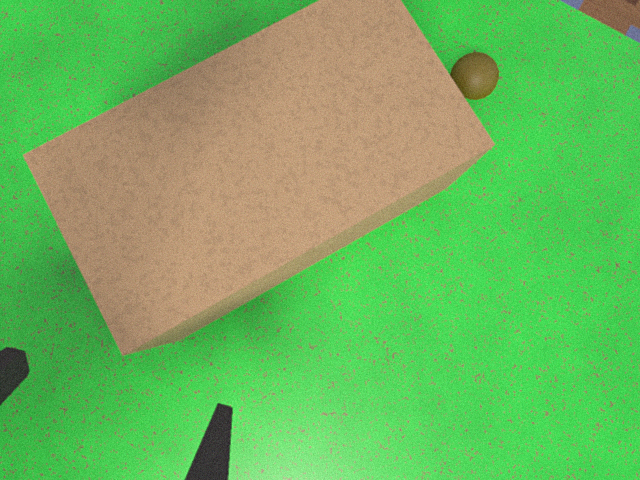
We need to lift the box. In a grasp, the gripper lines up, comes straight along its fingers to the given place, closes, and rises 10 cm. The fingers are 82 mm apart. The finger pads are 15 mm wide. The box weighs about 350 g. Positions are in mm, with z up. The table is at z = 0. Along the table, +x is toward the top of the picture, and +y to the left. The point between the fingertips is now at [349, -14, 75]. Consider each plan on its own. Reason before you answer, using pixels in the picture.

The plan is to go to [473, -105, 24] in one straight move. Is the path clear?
Path of the gripper's tip: [121, 386] to [335, 142]
Height above the table: 75 mm to 24 mm
After 37 mm, a finger hits the box at [93, 281].
Answer: No.

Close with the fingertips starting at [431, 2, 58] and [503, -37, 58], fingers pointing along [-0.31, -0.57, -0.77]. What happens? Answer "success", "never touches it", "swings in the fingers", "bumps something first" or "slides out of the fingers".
Open fingertips: [114, 202] and [202, 61]
Their height above the table: 58 mm
Way in: a finger hits the box at [51, 169].
Answer: bumps something first
